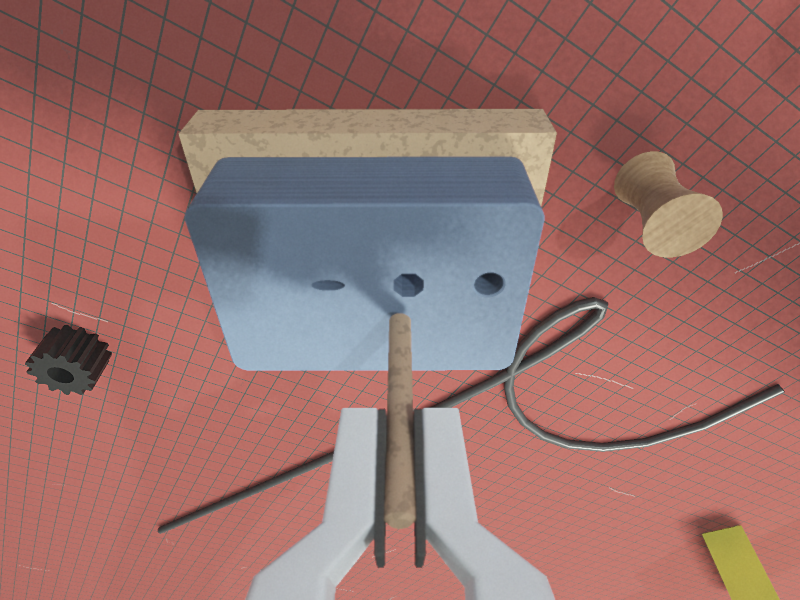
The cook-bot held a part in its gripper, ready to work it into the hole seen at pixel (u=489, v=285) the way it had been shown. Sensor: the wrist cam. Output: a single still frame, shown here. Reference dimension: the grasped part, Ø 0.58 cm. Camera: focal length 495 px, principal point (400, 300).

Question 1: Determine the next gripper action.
Move the part 24 mm to the right and 7 mm toward the viewer. Then guide it straight in.
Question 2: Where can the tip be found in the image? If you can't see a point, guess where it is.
(400, 319)
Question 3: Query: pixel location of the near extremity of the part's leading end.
(398, 313)
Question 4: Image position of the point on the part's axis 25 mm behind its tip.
(400, 394)
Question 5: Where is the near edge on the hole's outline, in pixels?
(488, 273)
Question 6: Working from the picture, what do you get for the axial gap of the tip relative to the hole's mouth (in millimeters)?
2
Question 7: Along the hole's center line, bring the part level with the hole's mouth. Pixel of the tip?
(400, 313)
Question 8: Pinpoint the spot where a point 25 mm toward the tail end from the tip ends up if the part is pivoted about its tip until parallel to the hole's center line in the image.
(400, 394)
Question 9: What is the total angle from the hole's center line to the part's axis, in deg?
0
